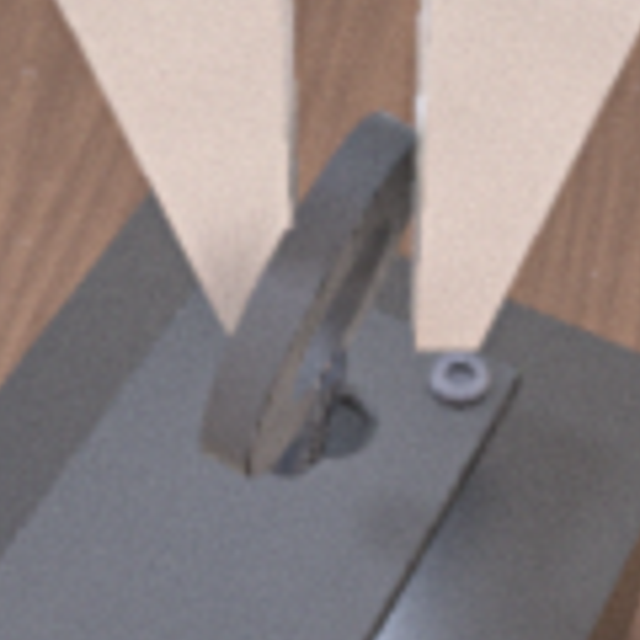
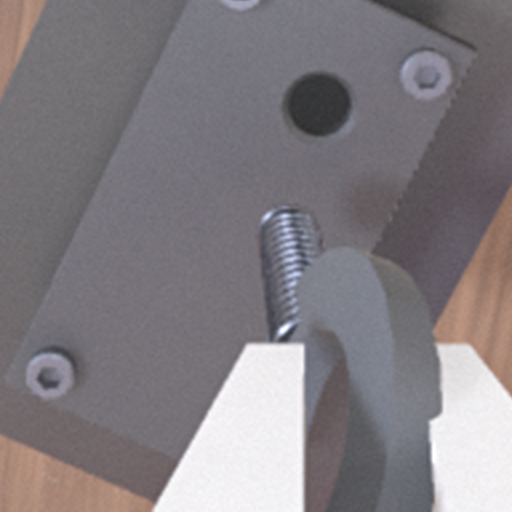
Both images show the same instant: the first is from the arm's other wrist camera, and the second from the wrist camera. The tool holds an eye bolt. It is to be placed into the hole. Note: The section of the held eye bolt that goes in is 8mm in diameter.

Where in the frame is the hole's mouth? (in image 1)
[331, 418]
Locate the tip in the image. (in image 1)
[286, 443]
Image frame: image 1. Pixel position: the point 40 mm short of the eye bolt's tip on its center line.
[331, 237]
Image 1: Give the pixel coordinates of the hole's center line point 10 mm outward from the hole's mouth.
[332, 365]
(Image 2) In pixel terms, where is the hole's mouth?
[320, 108]
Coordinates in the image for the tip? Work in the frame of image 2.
[288, 230]
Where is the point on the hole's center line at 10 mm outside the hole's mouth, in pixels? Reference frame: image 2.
[323, 139]
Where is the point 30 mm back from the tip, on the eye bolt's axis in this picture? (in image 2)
[324, 441]
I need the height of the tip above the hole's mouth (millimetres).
11.5 mm
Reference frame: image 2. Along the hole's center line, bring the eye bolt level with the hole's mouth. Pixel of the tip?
[287, 186]
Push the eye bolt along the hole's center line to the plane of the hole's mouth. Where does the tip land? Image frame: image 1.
[286, 503]
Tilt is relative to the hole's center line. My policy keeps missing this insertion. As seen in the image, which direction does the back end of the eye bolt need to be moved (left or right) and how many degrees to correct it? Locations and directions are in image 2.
Left, 5 degrees
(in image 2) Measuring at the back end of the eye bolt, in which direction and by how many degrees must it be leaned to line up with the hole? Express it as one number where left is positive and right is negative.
+5°
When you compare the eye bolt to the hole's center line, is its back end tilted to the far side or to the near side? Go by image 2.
far side
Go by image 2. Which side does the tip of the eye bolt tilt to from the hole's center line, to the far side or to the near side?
near side
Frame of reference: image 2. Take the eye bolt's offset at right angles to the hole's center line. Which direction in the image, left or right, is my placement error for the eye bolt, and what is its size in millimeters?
Left, 5.2 mm
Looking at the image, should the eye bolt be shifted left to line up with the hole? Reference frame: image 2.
No
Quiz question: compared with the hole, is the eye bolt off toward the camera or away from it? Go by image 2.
Away from it
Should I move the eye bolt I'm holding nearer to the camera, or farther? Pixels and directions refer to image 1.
I should move it farther.
